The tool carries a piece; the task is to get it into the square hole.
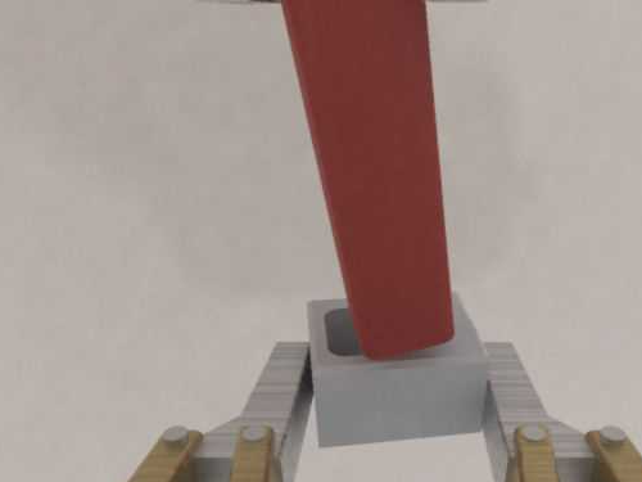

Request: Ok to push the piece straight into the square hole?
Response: No. Swing the piece's rear end 9° right, pivoting on its tip. Turn it 4° clockwise, as seen from its rear end. Shift the piece 7.3 mm left and 5.8 mm to the far side. Then slide it straight in.
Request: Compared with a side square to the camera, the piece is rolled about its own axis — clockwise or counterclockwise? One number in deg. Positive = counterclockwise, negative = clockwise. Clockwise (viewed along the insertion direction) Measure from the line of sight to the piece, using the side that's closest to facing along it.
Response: 9
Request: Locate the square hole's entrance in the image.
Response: (369, 329)
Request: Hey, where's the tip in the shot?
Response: (401, 326)
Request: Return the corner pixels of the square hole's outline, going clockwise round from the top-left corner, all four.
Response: (323, 309), (405, 304), (421, 350), (328, 357)
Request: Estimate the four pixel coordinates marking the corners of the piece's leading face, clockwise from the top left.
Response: (349, 314), (432, 294), (459, 339), (366, 363)
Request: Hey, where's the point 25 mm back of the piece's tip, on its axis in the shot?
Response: (384, 220)
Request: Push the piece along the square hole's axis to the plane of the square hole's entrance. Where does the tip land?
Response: (401, 343)
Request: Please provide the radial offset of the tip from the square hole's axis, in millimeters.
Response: 9.3
